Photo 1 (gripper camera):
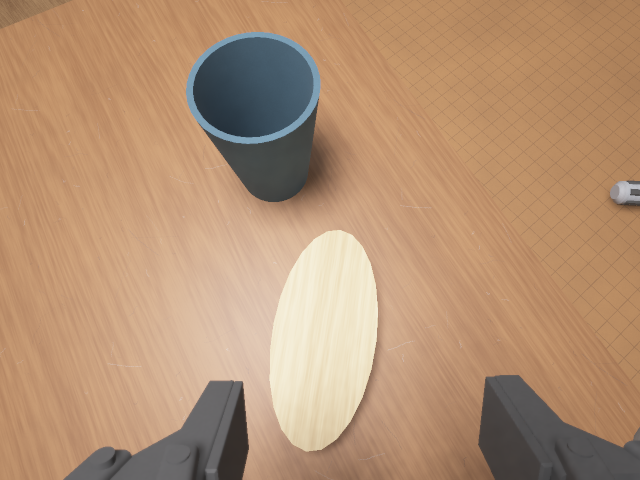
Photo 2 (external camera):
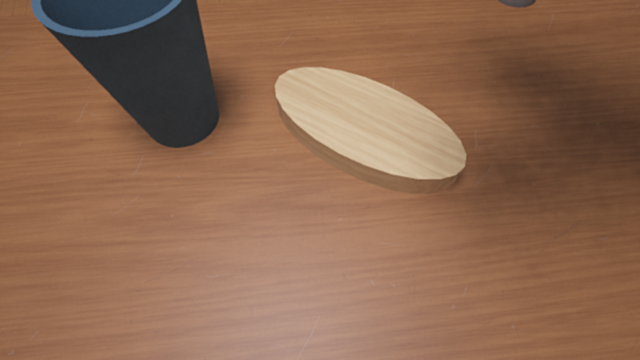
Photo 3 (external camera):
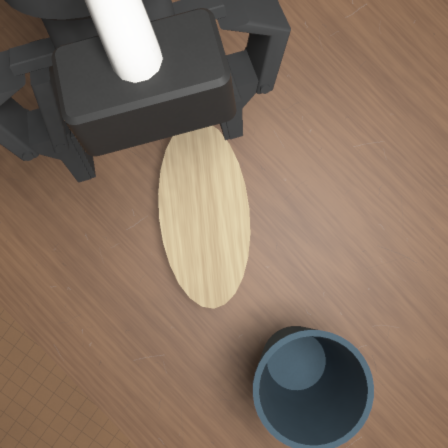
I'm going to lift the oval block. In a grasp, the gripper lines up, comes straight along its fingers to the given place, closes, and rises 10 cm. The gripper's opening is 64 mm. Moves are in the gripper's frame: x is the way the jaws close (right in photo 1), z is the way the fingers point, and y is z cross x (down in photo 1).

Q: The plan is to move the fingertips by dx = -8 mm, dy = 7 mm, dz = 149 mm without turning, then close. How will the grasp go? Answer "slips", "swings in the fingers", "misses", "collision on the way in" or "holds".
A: holds

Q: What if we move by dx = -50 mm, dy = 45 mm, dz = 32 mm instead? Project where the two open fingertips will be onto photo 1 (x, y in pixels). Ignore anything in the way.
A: [138, 458] and [307, 455]

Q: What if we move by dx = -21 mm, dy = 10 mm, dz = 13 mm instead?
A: [189, 414] and [394, 410]

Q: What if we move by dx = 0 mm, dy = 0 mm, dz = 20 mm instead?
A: [257, 371] and [457, 367]
